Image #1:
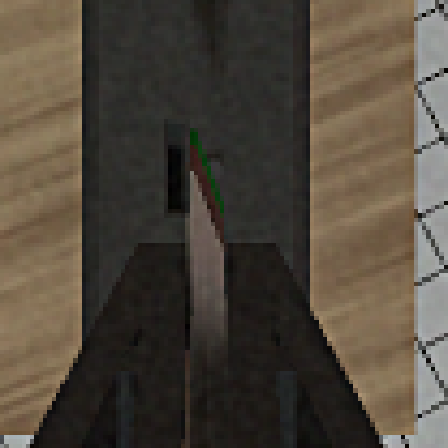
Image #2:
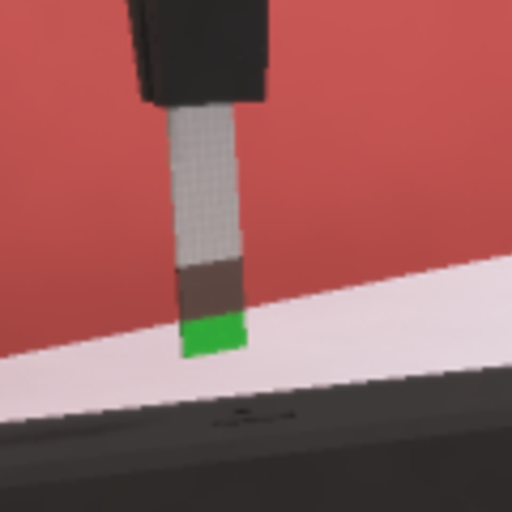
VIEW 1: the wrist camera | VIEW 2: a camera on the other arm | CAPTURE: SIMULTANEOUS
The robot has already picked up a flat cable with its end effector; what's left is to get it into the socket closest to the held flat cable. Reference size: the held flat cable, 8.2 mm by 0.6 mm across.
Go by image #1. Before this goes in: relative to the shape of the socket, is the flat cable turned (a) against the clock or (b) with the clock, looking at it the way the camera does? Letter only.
a
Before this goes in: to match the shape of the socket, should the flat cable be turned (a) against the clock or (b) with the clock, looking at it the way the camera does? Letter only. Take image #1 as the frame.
b
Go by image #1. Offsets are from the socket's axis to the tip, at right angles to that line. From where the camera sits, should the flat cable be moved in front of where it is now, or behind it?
behind
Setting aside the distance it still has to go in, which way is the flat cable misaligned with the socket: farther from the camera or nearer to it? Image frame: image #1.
Nearer
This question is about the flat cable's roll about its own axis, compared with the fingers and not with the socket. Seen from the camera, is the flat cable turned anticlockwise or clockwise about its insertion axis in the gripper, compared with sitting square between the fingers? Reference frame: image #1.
Anticlockwise
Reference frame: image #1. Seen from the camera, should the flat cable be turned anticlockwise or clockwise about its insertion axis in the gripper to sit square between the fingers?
Clockwise
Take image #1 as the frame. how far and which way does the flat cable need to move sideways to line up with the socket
3 mm left
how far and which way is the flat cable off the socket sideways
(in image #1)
3 mm right
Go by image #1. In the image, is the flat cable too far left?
No
